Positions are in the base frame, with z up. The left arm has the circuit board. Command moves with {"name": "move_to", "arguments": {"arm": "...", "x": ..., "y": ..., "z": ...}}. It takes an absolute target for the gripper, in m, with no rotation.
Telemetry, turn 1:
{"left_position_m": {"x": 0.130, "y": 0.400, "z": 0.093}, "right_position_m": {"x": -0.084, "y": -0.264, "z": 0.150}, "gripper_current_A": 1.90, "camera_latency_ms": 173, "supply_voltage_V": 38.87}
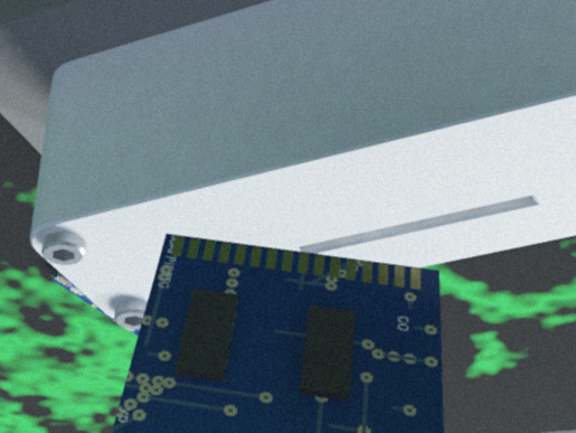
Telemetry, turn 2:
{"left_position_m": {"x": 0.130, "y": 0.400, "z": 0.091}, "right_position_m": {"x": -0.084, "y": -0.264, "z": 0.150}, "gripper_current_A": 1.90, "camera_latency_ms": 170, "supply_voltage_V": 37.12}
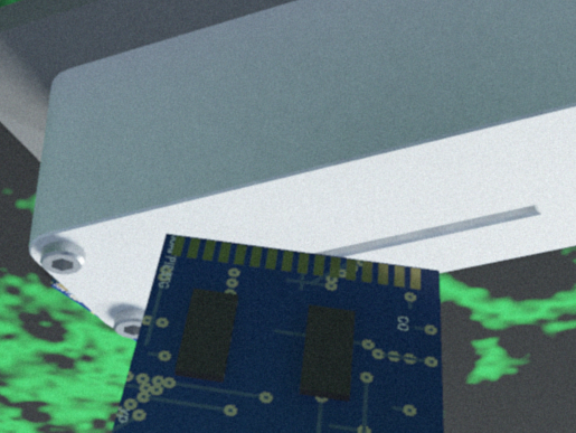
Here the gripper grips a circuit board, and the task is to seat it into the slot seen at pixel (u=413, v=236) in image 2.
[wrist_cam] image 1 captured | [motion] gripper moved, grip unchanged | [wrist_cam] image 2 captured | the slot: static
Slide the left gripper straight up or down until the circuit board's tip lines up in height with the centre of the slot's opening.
{"name": "move_to", "arguments": {"arm": "left", "x": 0.130, "y": 0.400, "z": 0.079}}
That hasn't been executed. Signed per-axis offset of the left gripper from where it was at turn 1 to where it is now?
{"x": 0.000, "y": 0.000, "z": -0.002}
